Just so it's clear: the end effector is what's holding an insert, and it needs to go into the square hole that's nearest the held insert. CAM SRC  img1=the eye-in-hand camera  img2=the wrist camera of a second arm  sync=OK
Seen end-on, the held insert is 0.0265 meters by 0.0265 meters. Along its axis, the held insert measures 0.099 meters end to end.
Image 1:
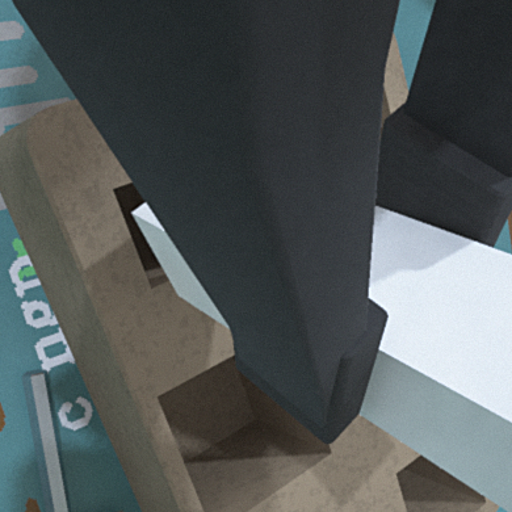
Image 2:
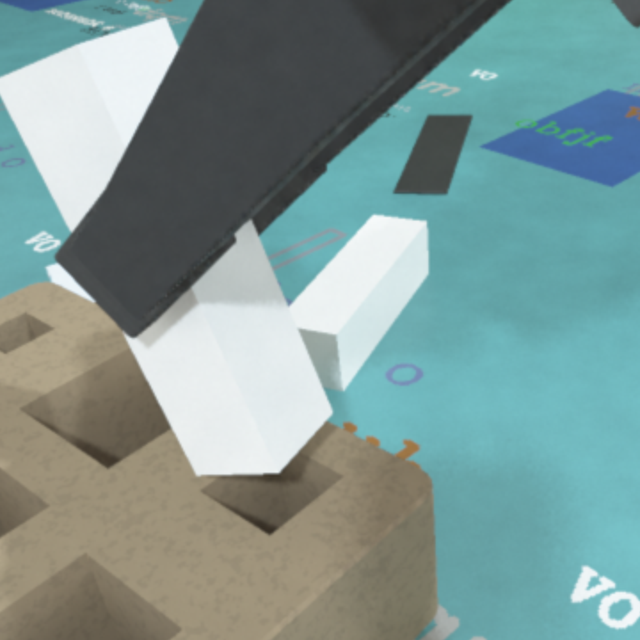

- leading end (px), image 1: [197, 224]
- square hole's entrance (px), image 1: [177, 221]
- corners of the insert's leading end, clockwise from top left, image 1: [131, 212], [218, 149], [253, 234], [178, 295]
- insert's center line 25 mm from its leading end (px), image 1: [261, 256]
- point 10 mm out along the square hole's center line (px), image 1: [194, 221]
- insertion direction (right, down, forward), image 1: [-0.56, -0.10, 0.82]
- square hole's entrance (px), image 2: [272, 483]
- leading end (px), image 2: [265, 443]
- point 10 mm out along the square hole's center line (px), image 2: [266, 454]
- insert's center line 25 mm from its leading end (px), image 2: [225, 357]
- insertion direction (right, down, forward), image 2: [0.05, 0.80, 0.59]
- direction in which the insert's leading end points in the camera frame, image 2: [0.32, 0.85, 0.41]
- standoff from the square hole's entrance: 12.8 mm
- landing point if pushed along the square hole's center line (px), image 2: [272, 480]
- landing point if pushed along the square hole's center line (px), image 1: [175, 225]
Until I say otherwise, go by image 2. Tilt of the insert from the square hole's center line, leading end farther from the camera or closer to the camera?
closer
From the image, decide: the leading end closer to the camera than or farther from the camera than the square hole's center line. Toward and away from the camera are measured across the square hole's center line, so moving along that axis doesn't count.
farther
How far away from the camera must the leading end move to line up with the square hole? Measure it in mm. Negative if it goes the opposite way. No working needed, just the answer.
-1.0
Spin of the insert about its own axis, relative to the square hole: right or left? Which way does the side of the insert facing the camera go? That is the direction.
right
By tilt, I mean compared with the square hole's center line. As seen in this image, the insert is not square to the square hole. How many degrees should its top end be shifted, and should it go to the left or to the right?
12.9 degrees, to the right
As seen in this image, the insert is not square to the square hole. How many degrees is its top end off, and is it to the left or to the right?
12.9 degrees, to the left
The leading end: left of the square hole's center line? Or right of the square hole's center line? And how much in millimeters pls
0.3 mm right
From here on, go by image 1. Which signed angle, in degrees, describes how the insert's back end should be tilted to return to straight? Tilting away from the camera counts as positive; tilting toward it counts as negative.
-8.2°
